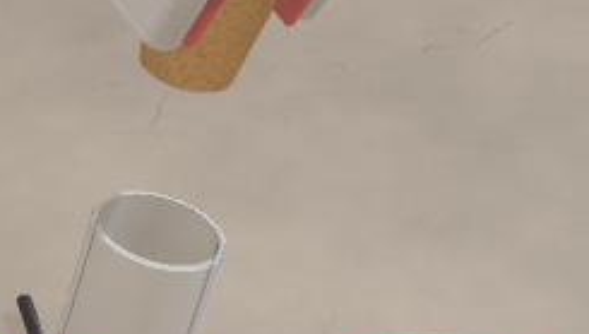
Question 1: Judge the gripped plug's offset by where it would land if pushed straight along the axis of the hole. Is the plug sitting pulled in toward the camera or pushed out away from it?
Pulled in toward the camera, 3.1 mm.
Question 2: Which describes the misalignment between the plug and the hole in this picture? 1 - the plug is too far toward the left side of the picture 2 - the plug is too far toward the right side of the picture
1
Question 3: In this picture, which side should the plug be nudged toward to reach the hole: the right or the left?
It should be nudged toward the right.
